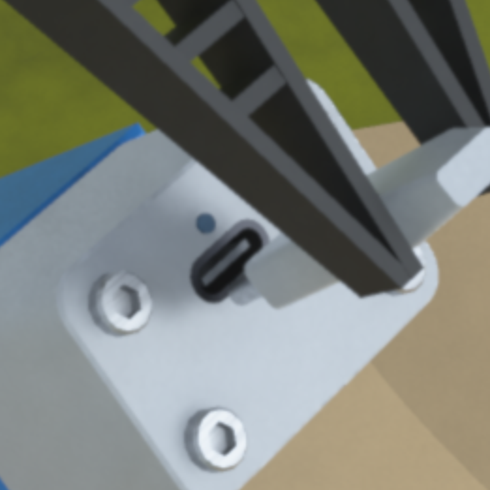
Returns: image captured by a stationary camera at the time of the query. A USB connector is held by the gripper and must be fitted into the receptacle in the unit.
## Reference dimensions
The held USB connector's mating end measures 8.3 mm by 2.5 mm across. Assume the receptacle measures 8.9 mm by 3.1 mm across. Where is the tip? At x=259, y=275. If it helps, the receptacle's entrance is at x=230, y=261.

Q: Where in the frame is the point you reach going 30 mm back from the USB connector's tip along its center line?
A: x=432, y=188
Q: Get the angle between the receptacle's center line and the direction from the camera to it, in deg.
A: 37 degrees
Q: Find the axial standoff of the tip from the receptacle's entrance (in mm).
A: 2.7 mm
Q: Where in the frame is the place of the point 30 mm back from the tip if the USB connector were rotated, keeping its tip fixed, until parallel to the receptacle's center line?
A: x=478, y=217
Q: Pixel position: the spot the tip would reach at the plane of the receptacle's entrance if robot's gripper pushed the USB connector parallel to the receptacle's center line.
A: x=242, y=279
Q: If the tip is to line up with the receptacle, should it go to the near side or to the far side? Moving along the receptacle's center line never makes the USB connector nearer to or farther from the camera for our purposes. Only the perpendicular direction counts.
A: near side
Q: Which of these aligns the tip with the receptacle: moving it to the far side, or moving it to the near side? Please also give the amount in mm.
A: near side, 0.7 mm
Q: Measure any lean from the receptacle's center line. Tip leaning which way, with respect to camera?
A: Away from the camera.
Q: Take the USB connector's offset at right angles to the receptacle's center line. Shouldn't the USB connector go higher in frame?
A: Yes
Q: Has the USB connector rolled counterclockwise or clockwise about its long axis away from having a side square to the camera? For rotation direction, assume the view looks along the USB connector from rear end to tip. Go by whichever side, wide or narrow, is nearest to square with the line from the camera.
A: counterclockwise
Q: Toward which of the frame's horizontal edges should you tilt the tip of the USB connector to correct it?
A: Toward the top edge
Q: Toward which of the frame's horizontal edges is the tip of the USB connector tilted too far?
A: Toward the bottom edge
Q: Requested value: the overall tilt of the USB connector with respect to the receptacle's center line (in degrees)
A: 9 degrees
